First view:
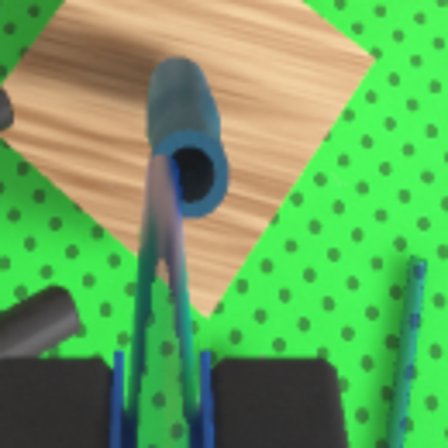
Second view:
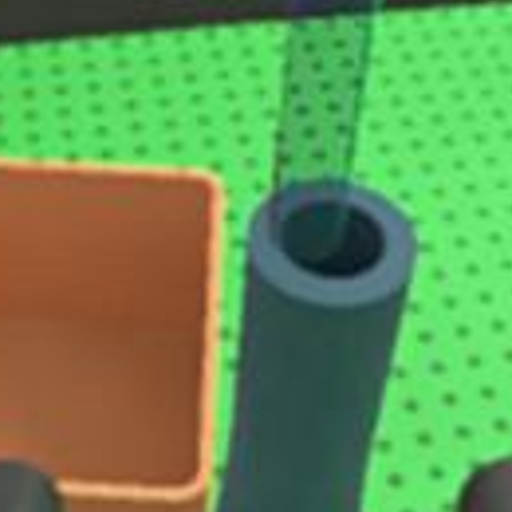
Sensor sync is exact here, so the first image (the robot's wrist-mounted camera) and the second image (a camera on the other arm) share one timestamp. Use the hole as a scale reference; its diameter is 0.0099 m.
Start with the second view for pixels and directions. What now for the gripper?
Move the grasped straw 3 mm right and 5 mm to the far side. Then push it straight in.
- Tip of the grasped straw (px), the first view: (161, 172)
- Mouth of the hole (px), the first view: (189, 174)
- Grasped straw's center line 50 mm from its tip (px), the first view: (161, 248)
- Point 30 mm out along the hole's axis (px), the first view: (194, 212)
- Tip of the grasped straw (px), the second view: (304, 232)
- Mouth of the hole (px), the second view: (332, 238)
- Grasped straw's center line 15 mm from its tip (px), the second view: (321, 96)
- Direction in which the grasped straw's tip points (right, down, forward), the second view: [-0.05, 0.73, 0.68]
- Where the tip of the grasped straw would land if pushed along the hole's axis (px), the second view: (298, 274)
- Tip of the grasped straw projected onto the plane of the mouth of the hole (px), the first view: (161, 167)
